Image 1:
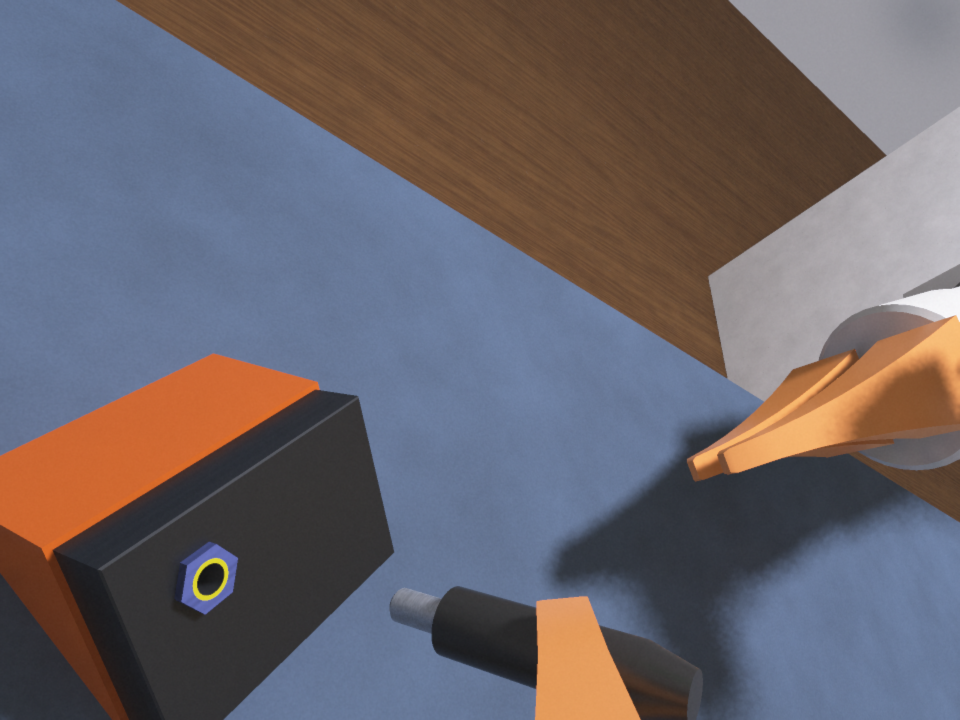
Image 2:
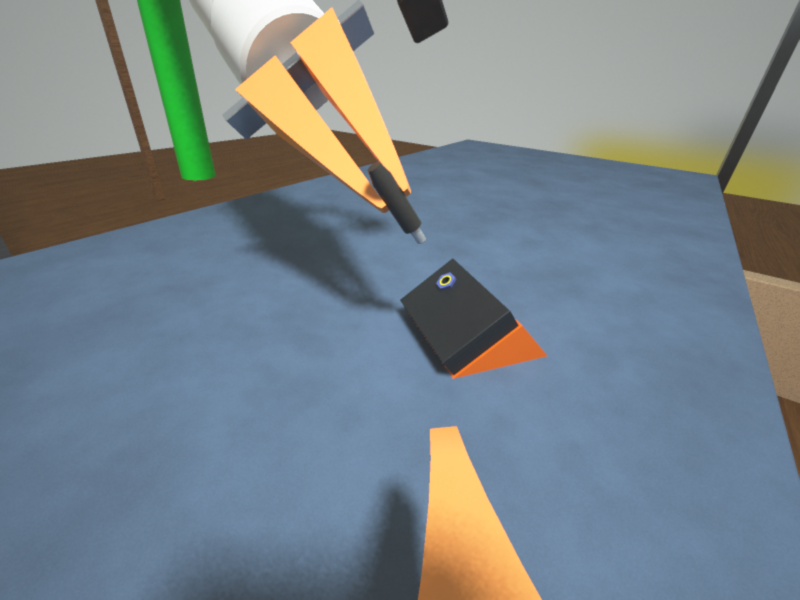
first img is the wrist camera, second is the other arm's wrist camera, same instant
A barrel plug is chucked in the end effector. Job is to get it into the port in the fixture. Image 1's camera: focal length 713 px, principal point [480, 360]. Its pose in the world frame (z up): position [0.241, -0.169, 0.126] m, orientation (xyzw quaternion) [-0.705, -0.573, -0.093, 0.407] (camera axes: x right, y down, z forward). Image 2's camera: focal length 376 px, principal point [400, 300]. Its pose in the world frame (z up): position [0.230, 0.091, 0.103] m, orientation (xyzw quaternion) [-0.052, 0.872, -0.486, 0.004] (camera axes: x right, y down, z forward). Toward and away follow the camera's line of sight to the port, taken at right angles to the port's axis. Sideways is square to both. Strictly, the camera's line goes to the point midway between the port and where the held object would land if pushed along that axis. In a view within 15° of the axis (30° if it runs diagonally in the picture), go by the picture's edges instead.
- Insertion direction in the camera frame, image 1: [-0.84, -0.09, 0.53]
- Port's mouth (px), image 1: [210, 579]
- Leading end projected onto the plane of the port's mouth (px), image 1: [241, 550]
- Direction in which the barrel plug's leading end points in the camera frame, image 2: [0.49, 0.61, 0.62]
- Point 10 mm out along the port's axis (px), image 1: [246, 593]

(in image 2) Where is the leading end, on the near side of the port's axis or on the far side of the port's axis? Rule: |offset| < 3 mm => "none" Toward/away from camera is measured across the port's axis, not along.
Near side

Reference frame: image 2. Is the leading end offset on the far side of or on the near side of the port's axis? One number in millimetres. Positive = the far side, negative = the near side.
-8
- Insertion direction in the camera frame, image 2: [0.52, 0.60, 0.61]

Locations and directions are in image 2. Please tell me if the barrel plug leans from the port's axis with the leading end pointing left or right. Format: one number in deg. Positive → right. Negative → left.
-1.5

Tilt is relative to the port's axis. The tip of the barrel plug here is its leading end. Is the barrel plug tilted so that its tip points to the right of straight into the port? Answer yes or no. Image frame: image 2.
no
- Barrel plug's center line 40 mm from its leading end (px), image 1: [628, 676]
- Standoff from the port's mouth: 38 mm
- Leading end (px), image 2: [422, 241]
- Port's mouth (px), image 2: [445, 280]
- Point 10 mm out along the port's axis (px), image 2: [438, 269]
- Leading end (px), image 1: [396, 603]
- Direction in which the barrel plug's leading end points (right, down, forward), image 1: [-0.84, -0.06, 0.54]
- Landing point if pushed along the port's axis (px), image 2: [452, 285]

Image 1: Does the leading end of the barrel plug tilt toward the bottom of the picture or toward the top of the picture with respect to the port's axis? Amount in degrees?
Down, 1.1 degrees
